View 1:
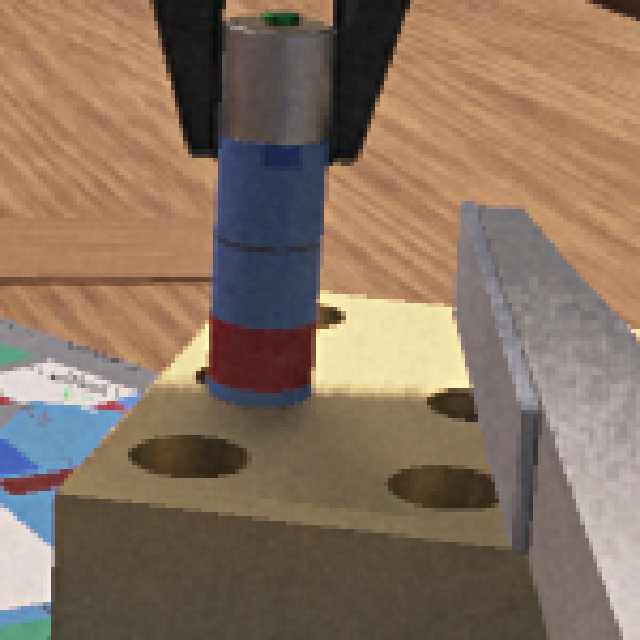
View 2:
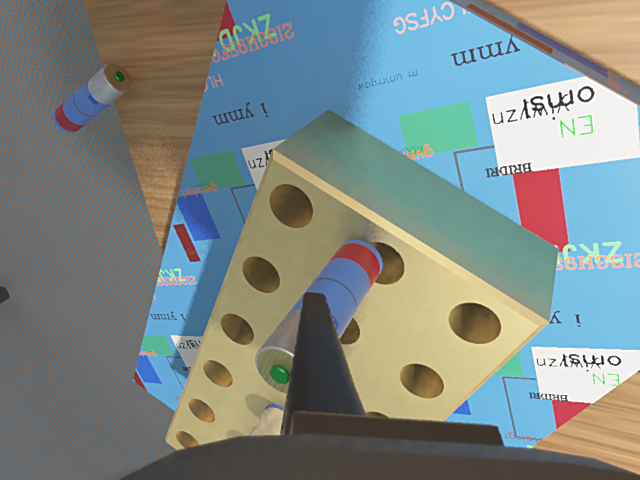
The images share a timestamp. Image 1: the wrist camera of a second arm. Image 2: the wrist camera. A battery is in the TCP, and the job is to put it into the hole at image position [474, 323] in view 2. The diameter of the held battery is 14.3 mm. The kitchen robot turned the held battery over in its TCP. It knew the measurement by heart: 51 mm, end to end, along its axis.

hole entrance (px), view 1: (297, 314)
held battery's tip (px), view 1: (259, 391)
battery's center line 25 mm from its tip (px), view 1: (269, 211)
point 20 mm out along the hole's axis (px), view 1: (305, 186)
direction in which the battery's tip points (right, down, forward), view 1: [-0.08, 0.96, 0.26]
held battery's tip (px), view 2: (360, 259)
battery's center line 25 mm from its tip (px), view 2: (326, 308)
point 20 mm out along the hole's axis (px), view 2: (459, 370)
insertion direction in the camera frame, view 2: [0.42, -0.48, 0.77]
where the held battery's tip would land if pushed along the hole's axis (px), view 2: (360, 259)
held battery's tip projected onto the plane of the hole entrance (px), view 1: (259, 393)
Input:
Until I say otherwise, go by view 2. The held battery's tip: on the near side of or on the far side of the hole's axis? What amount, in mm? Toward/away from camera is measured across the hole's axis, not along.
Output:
near side, 3 mm
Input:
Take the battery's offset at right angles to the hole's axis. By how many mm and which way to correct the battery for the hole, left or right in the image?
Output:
38 mm right
